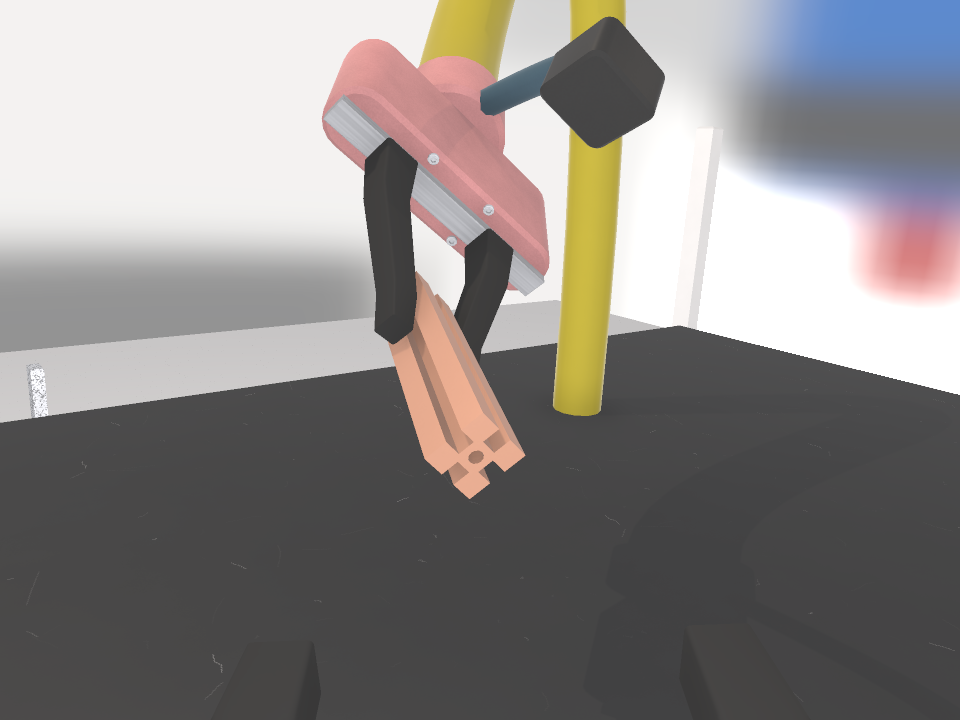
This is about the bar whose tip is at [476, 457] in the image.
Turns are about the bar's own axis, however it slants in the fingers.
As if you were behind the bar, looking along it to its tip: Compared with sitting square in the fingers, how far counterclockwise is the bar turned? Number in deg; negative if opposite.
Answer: +8
